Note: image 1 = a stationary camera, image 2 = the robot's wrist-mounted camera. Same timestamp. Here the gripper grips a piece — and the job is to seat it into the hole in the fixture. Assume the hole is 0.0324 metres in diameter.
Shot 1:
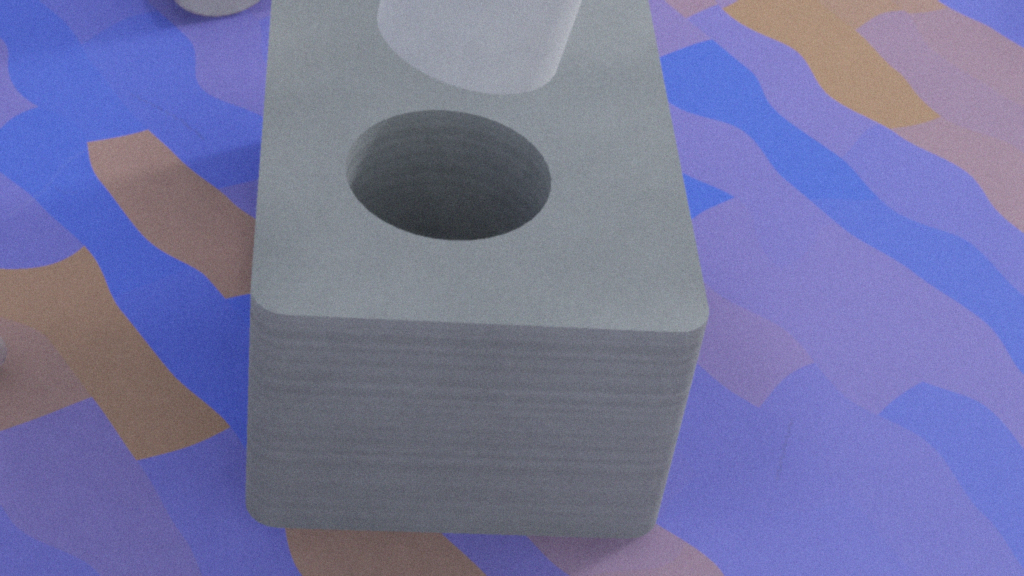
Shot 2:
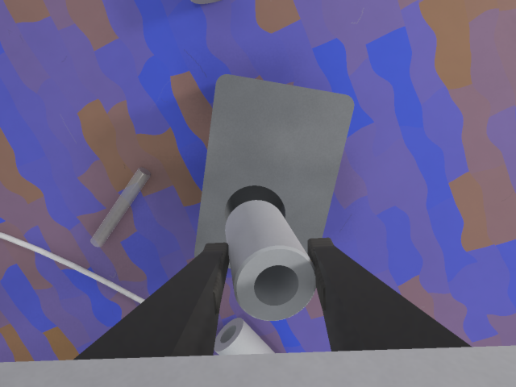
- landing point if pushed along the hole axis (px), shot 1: (453, 163)
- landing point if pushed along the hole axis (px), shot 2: (257, 210)
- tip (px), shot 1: (468, 38)
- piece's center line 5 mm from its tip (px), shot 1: (477, 10)
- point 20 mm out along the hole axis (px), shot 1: (461, 68)
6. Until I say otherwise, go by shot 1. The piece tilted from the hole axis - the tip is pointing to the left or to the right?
left
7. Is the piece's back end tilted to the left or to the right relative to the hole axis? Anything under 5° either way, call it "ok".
right
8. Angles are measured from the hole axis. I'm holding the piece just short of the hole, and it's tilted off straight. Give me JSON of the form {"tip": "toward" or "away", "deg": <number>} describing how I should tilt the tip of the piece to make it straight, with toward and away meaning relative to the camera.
{"tip": "away", "deg": 4}
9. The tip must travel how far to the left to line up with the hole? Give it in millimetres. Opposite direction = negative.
0.6
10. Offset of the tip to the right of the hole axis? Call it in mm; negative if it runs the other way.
0.6
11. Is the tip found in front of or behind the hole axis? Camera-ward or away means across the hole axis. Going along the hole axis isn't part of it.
behind
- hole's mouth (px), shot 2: (254, 214)
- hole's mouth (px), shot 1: (448, 172)
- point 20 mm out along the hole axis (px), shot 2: (253, 229)
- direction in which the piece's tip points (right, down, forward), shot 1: [-0.29, 0.74, 0.60]
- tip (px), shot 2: (255, 228)
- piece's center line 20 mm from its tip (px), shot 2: (262, 247)
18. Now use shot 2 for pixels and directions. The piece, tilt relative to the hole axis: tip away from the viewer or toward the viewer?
away
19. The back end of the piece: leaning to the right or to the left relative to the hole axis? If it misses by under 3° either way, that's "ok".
right
